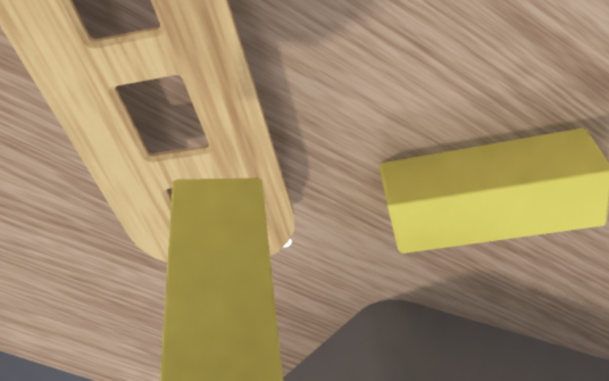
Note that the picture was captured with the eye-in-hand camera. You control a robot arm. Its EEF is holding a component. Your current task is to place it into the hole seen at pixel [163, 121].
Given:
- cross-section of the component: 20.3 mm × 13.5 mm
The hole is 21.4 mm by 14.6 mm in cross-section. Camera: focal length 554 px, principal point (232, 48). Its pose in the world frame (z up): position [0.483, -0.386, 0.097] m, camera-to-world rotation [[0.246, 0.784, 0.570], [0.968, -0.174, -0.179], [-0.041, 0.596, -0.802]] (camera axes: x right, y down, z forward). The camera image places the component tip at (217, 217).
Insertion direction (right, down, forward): [0.04, -0.60, 0.80]
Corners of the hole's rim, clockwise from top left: (111, 89), (180, 76), (210, 150), (147, 159)
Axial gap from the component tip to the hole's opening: 29 mm
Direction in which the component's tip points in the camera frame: [-0.04, -0.58, 0.81]

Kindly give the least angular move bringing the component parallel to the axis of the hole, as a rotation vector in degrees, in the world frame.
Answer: [5, 0, 0]

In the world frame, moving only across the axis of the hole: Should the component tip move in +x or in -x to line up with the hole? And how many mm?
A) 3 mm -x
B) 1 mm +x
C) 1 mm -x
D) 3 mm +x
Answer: D

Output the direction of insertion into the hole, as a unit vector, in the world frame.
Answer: [0.00, 0.00, -1.00]
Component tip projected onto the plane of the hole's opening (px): (226, 98)
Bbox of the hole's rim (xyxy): [111, 76, 210, 159]

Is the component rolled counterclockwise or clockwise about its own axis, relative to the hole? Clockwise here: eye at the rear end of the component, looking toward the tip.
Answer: Clockwise

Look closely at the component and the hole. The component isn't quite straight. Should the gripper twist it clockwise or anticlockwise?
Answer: anticlockwise
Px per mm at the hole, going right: 4.8
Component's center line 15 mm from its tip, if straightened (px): (210, 308)

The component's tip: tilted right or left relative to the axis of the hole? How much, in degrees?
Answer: 4.4° left

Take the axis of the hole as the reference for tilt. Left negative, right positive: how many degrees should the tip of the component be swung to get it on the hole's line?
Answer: 4.4°

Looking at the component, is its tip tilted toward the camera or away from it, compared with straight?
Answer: away

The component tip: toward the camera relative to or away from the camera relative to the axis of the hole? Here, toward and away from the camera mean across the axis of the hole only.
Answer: Toward
